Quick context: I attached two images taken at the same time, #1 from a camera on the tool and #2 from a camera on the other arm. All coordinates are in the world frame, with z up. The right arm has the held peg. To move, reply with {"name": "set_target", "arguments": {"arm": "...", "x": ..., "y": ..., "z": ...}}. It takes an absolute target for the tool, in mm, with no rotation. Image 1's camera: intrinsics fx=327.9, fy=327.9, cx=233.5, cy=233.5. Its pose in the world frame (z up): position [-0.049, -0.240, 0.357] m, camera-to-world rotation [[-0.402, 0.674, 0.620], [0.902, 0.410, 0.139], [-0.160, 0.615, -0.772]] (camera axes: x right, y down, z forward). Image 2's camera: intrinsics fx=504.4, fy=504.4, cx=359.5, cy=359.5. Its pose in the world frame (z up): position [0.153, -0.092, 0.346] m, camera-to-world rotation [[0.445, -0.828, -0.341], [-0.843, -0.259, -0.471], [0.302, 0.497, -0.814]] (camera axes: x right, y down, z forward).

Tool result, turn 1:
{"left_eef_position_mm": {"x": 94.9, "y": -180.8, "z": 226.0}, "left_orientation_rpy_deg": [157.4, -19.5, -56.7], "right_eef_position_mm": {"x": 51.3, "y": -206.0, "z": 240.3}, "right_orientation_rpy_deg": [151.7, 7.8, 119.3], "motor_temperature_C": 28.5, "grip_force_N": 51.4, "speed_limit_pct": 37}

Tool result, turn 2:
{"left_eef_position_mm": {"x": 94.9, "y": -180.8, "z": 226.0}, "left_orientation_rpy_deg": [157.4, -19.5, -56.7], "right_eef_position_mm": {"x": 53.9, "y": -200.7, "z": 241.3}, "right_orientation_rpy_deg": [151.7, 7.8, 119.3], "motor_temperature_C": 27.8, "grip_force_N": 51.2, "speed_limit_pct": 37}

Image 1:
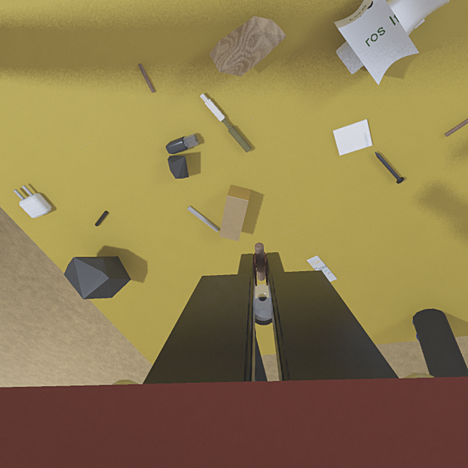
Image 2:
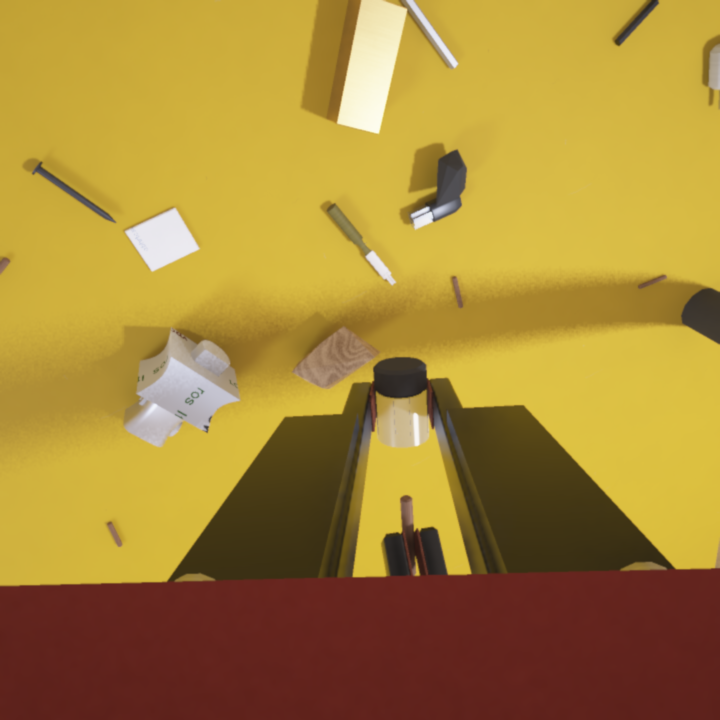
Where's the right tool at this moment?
{"x": 53.9, "y": -200.7, "z": 241.3}
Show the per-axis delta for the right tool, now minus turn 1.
{"x": 2.6, "y": 5.3, "z": 1.0}
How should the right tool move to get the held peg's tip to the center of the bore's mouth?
{"name": "set_target", "arguments": {"arm": "right", "x": 72.9, "y": -191.0, "z": 235.5}}
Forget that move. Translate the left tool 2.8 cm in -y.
{"name": "set_target", "arguments": {"arm": "left", "x": 94.9, "y": -208.8, "z": 226.0}}
